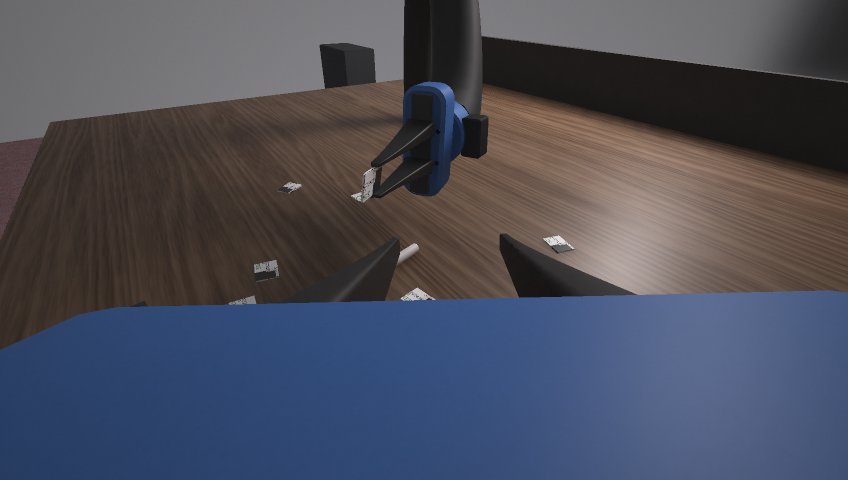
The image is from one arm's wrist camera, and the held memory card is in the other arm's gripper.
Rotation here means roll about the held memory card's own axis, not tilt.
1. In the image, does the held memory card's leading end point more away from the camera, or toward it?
toward
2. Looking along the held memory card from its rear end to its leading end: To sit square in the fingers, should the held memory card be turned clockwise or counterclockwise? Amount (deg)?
7.9 degrees clockwise
